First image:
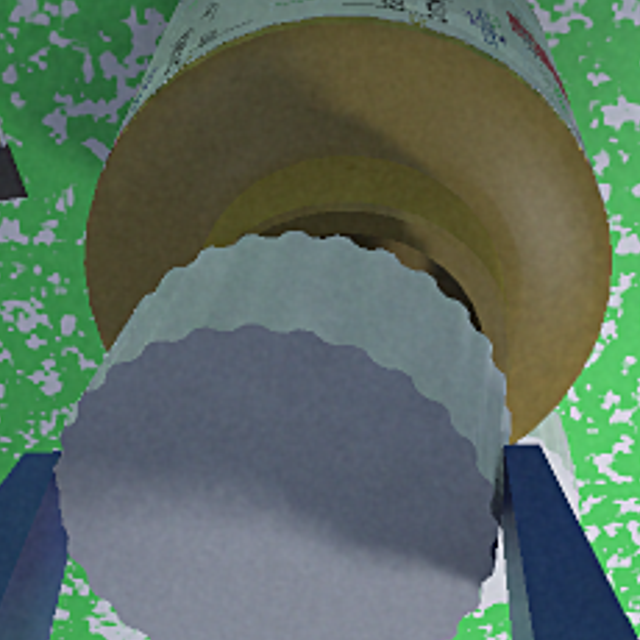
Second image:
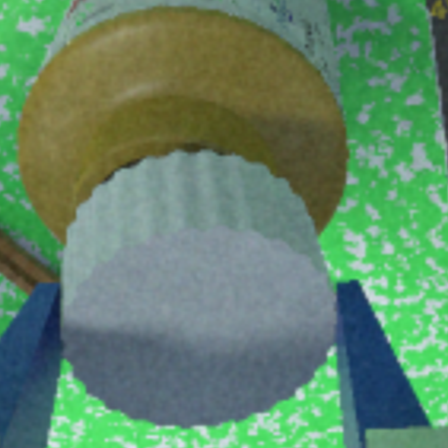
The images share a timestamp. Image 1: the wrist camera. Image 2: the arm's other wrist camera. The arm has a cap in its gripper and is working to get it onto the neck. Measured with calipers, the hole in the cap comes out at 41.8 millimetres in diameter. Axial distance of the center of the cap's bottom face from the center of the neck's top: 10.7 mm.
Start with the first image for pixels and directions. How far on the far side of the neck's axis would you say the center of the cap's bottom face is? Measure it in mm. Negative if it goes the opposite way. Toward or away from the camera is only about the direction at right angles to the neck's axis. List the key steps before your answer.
The first image: leading end at (311, 412), neck at (348, 357)
The second image: leading end at (190, 257), neck at (173, 226)
Let g be the gap along the axis, d the offset away from the first image's camera, and s the offset to the right in the first image
s ≈ -4.0 mm
In the first image it looks 6.5 mm out along the axis: 0.5 g + 0.87 d + 0.02 s = 6.5
In the second image it looks 5.2 mm out along the axis: 0.62 g - 0.78 d + 0.07 s = 5.2
Solving: g = 10.7 mm, d = 1.4 mm
Answer: +1.4
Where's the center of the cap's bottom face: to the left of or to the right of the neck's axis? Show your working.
Leading end at (311, 412), neck at (348, 357)
Gap along the axis ≈ 10.7 mm
Pushed straight on, it lands at (314, 365)
Its miss has a component of 33.2 px left
Scale that way ≈ 8.28 px/mm
Offset = 33.2 / 8.28 = 4.0 mm
Answer: Left
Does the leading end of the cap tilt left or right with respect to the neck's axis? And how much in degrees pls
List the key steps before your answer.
Leading end at (311, 412)
20 mm back along its center line: (275, 517)
If it were straight, that would be at (303, 518)
The difference has a component of 28.1 px left
At about 9.87 px/mm, that's 28.1 / 9.87 = 2.8 mm
Its rear end leans asin(2.8 / 20) = 8° that way, so its leading end points right
Answer: 8° right
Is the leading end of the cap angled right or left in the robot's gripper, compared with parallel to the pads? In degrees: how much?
8° right
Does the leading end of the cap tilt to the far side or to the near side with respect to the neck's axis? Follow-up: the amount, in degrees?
1° to the near side
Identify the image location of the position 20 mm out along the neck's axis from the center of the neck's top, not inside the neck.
(345, 449)
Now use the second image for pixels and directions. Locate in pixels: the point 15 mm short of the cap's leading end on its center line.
(198, 314)
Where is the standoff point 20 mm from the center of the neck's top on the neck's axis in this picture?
(164, 297)
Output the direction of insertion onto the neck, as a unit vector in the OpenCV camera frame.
[-0.04, -0.60, 0.80]
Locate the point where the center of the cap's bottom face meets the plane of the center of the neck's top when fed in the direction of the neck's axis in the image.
(194, 221)
